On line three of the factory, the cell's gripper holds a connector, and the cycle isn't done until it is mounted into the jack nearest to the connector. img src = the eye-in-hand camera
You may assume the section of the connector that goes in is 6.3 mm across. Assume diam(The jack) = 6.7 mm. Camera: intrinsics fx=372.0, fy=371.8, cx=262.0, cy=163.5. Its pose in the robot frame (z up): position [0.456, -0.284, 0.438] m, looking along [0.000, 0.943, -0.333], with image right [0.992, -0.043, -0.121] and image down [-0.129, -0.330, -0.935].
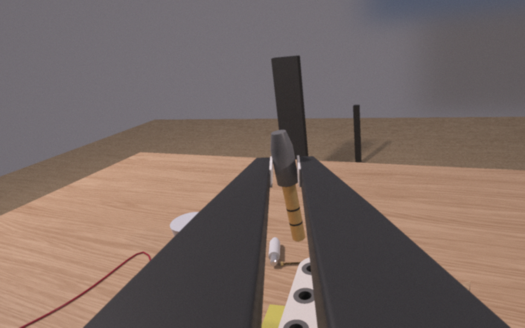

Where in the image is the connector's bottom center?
[299, 239]

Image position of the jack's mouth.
[304, 295]

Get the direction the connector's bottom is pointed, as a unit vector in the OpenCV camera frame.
[0.20, 0.92, 0.33]

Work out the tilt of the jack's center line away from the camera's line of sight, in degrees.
50.5 deg

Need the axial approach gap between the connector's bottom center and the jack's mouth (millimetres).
33.0 mm

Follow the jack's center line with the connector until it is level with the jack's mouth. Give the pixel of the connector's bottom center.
[304, 295]

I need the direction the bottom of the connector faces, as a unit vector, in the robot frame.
[0.08, 0.00, -1.00]

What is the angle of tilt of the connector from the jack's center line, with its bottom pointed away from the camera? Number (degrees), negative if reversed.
+0.2

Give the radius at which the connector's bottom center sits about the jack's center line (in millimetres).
0.0 mm
